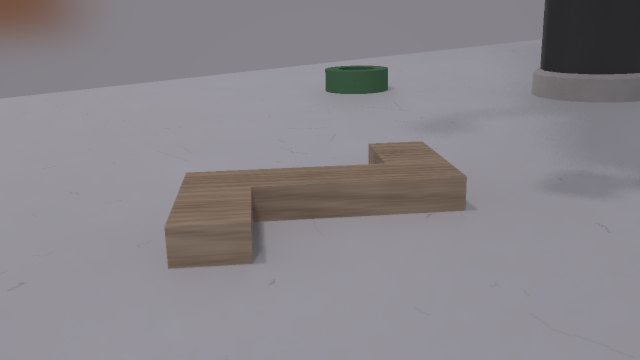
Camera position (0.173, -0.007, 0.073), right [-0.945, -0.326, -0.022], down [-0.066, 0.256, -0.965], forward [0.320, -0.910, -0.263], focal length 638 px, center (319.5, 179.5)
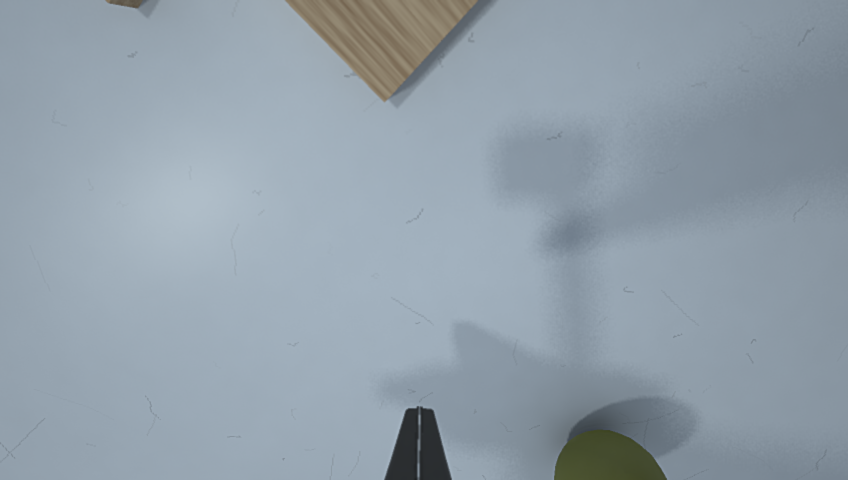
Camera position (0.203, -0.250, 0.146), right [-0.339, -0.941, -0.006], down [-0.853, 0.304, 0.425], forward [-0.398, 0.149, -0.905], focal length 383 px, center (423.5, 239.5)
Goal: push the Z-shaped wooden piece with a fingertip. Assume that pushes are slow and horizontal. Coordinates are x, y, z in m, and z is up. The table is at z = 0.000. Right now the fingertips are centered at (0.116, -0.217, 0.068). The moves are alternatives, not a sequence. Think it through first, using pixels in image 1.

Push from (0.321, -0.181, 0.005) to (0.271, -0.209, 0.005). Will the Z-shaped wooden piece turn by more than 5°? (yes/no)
Center of mass: (322, 191)
Path: (85, 213) to (250, 201)
The line of the push goes through the center of mass.
That leaves almost no lever to turn it.
Answer: no

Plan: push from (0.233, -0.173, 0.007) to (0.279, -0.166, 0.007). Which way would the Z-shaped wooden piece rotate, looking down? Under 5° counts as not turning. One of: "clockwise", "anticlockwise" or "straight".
Center of mass: (322, 191)
Path: (313, 238) to (166, 232)
Looking along the push, its line passes 0.051 m left of the center of mass.
Pushing on the left turns it clockwise.
Answer: clockwise

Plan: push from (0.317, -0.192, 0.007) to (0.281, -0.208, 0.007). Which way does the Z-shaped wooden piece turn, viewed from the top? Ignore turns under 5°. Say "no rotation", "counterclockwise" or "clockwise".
Center of mass: (322, 191)
Path: (113, 198) to (224, 193)
Looking along the push, its line passes 0.001 m left of the center of mass.
That leaves almost no lever to turn it.
Answer: no rotation
